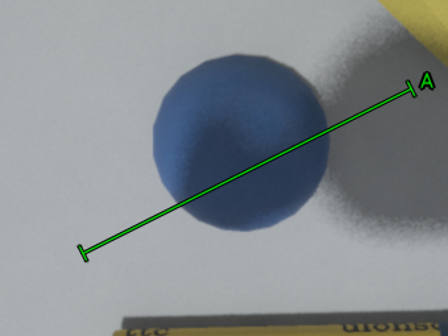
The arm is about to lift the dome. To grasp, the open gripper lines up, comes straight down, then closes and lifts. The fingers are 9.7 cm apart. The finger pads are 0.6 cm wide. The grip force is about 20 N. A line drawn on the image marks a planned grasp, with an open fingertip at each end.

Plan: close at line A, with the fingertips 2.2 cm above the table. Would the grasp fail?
Yes.
